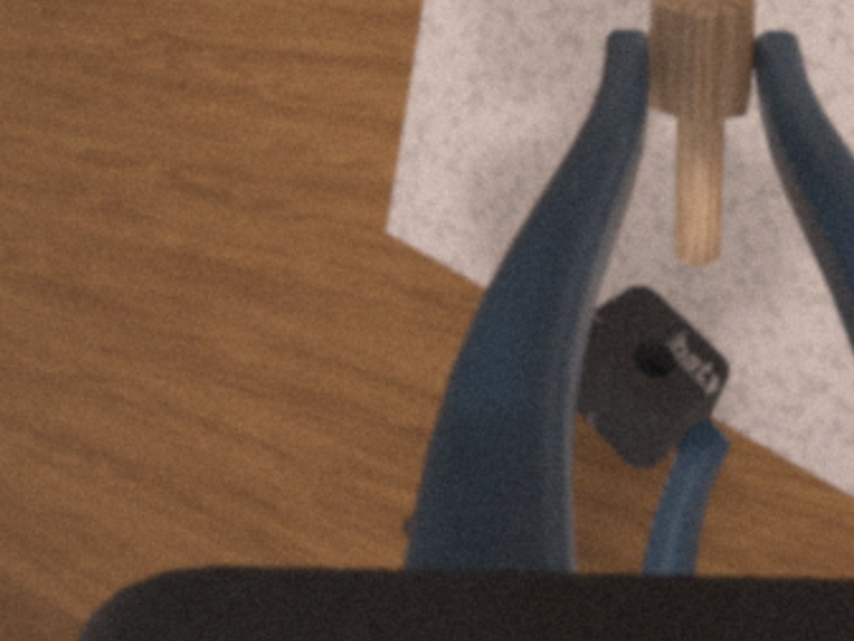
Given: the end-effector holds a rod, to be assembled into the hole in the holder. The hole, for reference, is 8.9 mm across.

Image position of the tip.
(697, 256)
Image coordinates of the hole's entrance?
(655, 358)
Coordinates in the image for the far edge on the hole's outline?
(661, 341)
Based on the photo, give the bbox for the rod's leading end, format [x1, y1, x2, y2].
[680, 247, 714, 266]
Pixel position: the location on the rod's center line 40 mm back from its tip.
(702, 57)
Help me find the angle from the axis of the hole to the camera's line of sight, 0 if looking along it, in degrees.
39.1°
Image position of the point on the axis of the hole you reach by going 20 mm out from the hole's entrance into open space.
(680, 293)
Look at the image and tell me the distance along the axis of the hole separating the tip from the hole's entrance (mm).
31 mm
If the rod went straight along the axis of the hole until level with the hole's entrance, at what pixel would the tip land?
(657, 359)
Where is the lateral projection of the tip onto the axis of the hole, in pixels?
(694, 256)
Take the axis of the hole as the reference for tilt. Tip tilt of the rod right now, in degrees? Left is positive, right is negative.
-16.3°
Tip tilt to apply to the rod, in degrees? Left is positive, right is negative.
+16.3°
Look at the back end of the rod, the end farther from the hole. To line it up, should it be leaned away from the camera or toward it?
Toward it
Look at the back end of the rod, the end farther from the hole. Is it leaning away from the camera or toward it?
Away
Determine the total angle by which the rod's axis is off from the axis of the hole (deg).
18.8°
